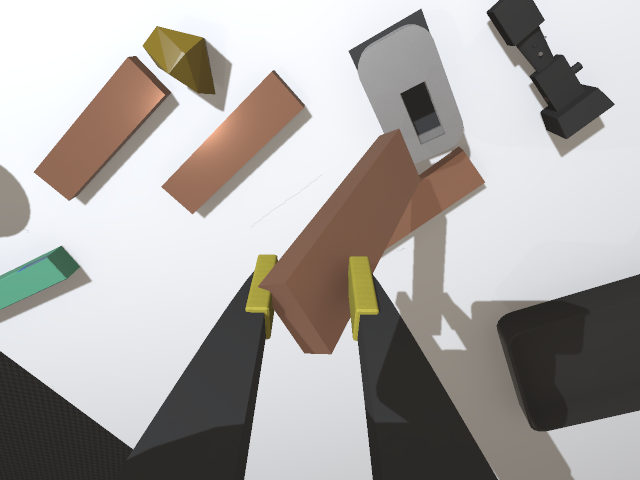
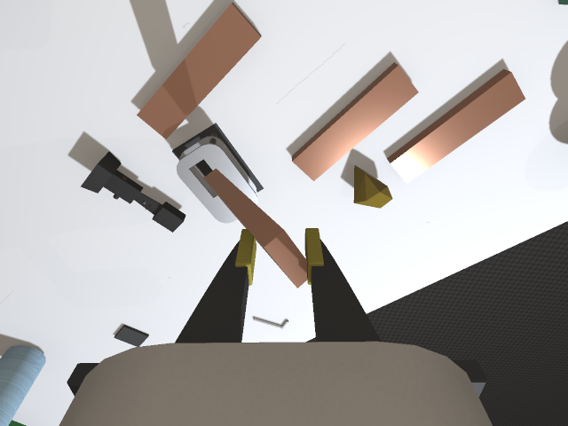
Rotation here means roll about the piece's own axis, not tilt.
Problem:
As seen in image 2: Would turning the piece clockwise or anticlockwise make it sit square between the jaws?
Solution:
clockwise

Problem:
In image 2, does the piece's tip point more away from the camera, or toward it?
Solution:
away

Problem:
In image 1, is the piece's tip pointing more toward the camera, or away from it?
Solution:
away

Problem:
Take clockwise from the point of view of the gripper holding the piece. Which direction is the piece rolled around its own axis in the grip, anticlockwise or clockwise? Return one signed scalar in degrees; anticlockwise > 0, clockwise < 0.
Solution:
32.1
